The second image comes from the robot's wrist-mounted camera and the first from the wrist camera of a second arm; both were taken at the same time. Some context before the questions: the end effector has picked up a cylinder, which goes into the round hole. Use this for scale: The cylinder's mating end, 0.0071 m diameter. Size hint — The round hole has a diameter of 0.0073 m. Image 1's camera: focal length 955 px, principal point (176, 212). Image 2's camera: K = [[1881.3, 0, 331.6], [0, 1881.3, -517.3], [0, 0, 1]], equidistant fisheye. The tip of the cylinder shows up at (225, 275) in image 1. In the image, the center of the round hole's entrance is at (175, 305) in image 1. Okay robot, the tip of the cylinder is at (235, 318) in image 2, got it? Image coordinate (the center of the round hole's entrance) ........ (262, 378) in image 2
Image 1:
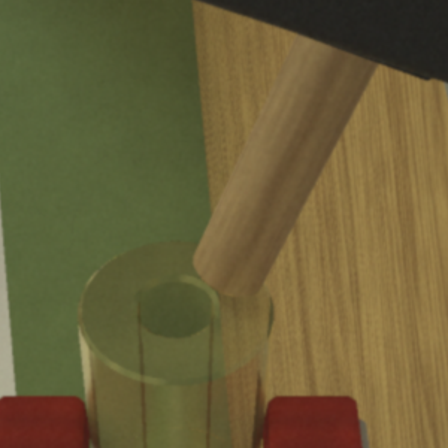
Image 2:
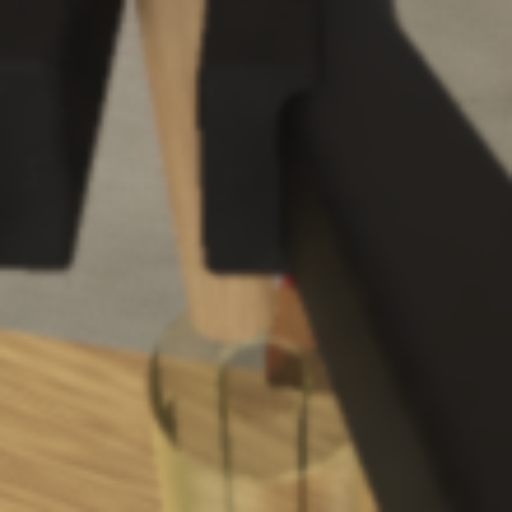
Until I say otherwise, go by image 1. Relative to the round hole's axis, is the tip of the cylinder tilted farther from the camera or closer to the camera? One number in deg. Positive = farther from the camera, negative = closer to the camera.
-8

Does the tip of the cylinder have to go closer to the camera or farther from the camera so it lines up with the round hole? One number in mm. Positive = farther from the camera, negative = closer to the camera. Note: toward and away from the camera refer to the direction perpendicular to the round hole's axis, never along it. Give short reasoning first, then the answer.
Image 1: tip at (225, 275), round hole at (175, 305)
Image 2: tip at (235, 318), round hole at (262, 378)
Let g be the gap along the axis, d the offset away from image 1's camera, and s the offset to the right in image 1
s ≈ 4.7 mm
In image 1 it looks 2.8 mm out along the axis: 0.69 g + 0.73 d - 0.03 s = 2.8
In image 2 it looks -2.1 mm across the axis (right is positive): -1.0 d + 0.09 s = -2.1
Solving: g = 1.6 mm, d = 2.5 mm
Answer: -2.5

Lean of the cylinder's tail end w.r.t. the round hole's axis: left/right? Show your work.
Tip at (225, 275)
20 mm back along its center line: (313, 98)
If it were straight, that would be at (233, 101)
The difference has a component of 82.2 px right
At about 12.11 px/mm, that's 82.2 / 12.11 = 6.8 mm
Its tail end leans asin(6.8 / 20) = 20° that way, so its tip points left
Answer: right

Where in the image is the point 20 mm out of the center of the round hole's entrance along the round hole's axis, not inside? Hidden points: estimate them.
(175, 134)

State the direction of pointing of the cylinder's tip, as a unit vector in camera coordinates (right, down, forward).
[-0.34, 0.78, 0.52]

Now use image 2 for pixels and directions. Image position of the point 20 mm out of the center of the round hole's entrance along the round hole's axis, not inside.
(259, 254)

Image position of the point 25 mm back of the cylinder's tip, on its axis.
(194, 66)

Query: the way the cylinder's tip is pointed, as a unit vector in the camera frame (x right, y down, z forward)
[0.10, 0.96, 0.26]

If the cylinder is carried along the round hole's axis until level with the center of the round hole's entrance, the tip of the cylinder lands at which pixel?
(236, 327)

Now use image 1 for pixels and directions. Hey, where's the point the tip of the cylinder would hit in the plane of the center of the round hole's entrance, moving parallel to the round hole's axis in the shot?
(225, 287)

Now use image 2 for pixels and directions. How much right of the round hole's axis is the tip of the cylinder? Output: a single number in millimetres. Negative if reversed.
-2.0
